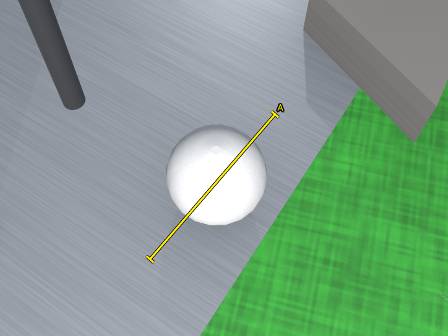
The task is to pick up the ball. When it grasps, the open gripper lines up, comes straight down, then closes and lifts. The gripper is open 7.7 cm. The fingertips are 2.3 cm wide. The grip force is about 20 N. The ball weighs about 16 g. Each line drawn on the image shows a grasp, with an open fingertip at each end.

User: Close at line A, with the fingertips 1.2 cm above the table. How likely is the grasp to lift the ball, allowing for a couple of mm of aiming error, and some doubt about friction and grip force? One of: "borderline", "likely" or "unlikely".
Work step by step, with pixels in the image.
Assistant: Open fingertips: [150, 259] and [275, 114]
Way in: clear.
The fingers overlap it by 2.5 cm from their tips.
Width at the pads: 3.6 cm
Once gripped, the pads press on it head-on.
Weight: about 16 g
Center of mass: [216, 174], 0.0 cm horizontally from the middle of where it's gripped
The pads can hold that.
Answer: likely
